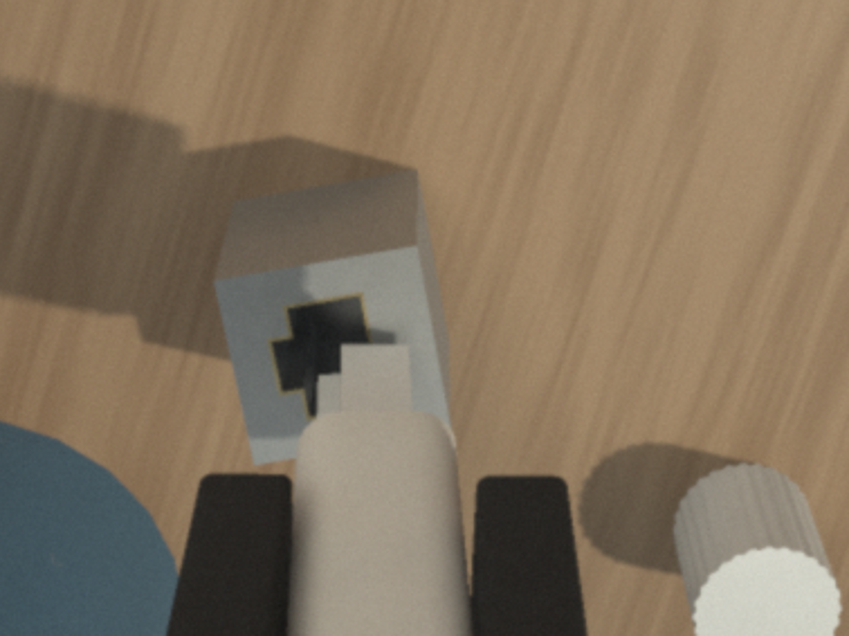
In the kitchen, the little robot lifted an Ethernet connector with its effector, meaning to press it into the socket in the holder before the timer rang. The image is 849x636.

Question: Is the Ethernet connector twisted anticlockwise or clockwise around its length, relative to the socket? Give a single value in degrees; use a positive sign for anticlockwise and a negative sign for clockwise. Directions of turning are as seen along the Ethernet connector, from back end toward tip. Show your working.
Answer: Across its tip, its midline runs from (329, 395) to (417, 394)
Matched to the socket, that would run from (329, 403) to (416, 386)
So it's rolled about 12° clockwise
=> -12
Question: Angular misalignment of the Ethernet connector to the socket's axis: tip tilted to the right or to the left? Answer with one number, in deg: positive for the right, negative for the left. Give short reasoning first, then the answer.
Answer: Tip at (373, 394)
30 mm back along its center line: (376, 600)
If it were straight, that would be at (362, 590)
The difference has a component of 15.1 px to the right
At about 12.0 px/mm, that's 15.1 / 12.0 = 1.3 mm
Its back end leans asin(1.3 / 30) = 2° that way, so its tip points to the left
=> -2
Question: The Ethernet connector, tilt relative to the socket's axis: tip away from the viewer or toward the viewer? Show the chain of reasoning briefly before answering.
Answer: Tip at (373, 394)
30 mm back along its center line: (376, 600)
If it were straight, that would be at (362, 590)
The difference has a component of 9.6 px away from the viewer
At about 10.47 px/mm, that's 9.6 / 10.47 = 0.9 mm
Its back end leans asin(0.9 / 30) = 2° that way, so its tip points toward the viewer
=> toward
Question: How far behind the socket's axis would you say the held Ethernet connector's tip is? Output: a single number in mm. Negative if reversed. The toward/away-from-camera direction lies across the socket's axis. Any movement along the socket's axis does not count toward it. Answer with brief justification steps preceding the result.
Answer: Tip at (373, 394), socket at (334, 356)
Gap along the axis ≈ 1.4 mm
Pushed straight in, it lands at (373, 387)
Its miss has a component of 28.7 px away from the viewer
Scale that way ≈ 8.95 px/mm
Offset = 28.7 / 8.95 = 3.2 mm
=> +3.2
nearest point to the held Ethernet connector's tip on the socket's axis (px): (333, 364)
